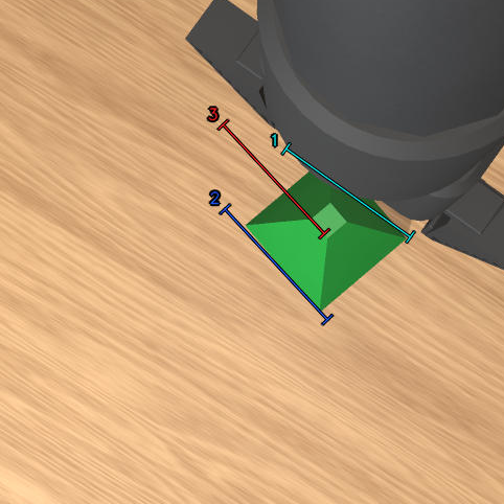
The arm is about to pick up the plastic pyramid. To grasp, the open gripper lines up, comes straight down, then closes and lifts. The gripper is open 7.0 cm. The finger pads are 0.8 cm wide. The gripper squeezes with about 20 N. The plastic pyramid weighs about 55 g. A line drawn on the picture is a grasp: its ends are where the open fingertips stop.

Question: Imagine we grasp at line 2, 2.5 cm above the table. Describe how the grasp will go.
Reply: The fingers miss it, and close on air.
